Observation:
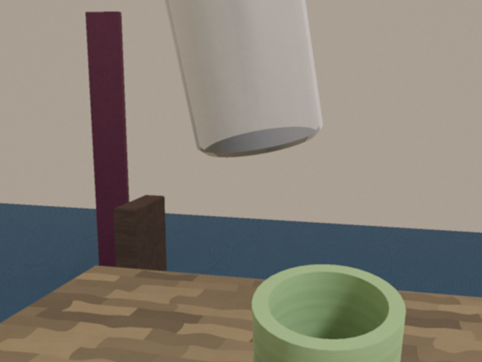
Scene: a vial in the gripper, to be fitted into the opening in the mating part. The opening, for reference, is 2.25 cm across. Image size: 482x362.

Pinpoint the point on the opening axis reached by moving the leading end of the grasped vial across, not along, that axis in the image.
(334, 139)

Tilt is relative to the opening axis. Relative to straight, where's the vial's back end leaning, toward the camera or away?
It's leaning away from the camera.

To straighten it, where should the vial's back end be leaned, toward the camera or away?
It should be leaned toward the camera.

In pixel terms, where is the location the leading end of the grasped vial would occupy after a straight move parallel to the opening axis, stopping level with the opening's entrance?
(262, 304)

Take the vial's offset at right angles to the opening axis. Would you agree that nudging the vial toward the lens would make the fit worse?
Yes

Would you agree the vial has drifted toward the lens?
Yes

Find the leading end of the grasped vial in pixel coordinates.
(260, 140)

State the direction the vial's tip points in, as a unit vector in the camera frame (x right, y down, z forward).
[0.17, 0.93, 0.32]

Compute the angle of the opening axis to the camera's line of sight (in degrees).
56.8

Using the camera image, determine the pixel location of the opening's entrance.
(327, 302)

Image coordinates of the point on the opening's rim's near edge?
(330, 339)

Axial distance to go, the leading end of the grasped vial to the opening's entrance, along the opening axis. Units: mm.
31 mm
